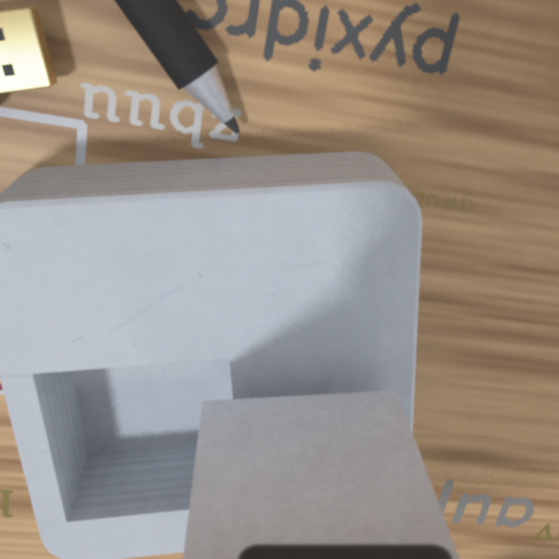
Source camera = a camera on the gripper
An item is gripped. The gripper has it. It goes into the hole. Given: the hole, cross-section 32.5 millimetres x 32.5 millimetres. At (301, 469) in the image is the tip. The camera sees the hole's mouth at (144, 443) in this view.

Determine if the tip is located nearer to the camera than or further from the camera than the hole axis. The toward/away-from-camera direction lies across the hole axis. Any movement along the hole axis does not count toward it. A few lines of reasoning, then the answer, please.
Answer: Tip at (301, 469), hole at (144, 443)
Gap along the axis ≈ 6.5 mm
Pushed straight in, it lands at (297, 445)
Its miss has a component of 3.8 px further from the camera
Scale that way ≈ 4.45 px/mm
Offset = 3.8 / 4.45 = 0.9 mm
So: further

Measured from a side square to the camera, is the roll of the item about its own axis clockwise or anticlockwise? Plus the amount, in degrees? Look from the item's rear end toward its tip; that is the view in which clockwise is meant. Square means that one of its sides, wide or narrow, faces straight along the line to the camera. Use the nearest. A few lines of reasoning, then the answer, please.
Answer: Across its tip, its midline runs from (215, 475) to (384, 464)
Square to the camera, that would run from (216, 480) to (384, 459)
So it's rolled about 4° clockwise
So: clockwise, 4°

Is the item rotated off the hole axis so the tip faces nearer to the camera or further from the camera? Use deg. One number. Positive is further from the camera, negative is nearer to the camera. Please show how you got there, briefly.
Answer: If it were straight, the item would be seen about 41° from end-on
It's seen about 40° from end-on
Its rear end leans 41 - 40 = 1° nearer to the camera, so its tip points further from the camera
So: 1

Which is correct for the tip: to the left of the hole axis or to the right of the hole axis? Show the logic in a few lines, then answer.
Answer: Tip at (301, 469), hole at (144, 443)
Gap along the axis ≈ 6.5 mm
Pushed straight in, it lands at (297, 445)
Its miss has a component of 153.5 px to the right
Scale that way ≈ 5.55 px/mm
Offset = 153.5 / 5.55 = 27.7 mm
So: right

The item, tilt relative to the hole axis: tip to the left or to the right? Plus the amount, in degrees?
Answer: right, 1°

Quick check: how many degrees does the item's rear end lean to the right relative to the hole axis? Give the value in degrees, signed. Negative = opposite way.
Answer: -1

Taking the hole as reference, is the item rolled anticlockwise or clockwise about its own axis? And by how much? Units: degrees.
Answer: clockwise, 1°
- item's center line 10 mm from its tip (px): (305, 510)
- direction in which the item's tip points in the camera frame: [-0.10, -0.36, 0.93]
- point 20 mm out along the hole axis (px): (127, 530)
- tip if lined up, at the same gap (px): (139, 468)
